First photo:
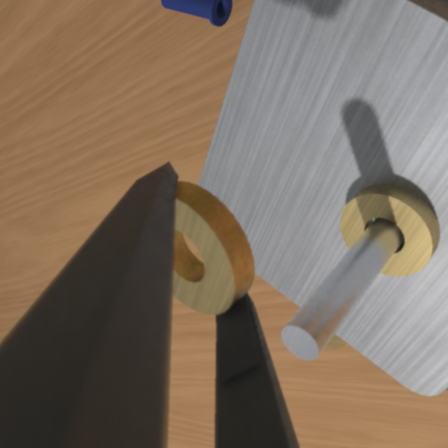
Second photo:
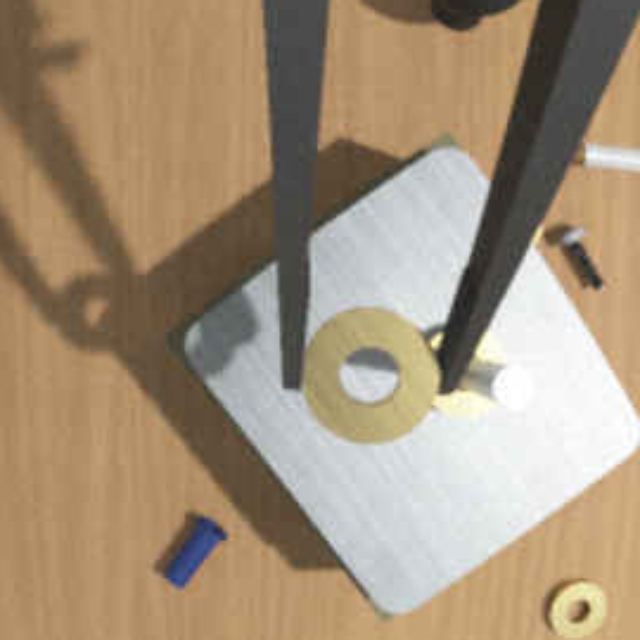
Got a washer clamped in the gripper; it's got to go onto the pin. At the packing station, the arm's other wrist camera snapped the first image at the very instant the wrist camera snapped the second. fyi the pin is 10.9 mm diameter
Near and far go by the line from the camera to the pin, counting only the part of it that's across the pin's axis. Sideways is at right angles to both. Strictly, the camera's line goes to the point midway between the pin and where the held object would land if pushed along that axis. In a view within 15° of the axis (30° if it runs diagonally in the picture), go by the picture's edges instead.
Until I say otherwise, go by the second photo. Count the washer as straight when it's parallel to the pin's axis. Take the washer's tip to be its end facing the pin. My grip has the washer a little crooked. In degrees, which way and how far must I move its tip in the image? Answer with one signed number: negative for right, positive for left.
3°
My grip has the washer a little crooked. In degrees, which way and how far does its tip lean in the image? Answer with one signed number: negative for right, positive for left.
-3°
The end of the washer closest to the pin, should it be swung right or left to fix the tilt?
It should be swung left.
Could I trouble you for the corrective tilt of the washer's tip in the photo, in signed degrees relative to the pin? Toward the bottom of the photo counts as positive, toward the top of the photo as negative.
+5°
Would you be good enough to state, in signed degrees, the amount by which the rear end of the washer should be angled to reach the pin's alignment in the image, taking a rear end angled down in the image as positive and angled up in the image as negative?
-5°
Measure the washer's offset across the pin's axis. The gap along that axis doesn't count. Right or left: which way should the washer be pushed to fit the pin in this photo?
It should be pushed to the right.
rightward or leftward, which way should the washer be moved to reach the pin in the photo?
rightward
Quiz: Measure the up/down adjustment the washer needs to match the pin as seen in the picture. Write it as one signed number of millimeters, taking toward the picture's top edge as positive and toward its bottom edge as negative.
-3.3 mm
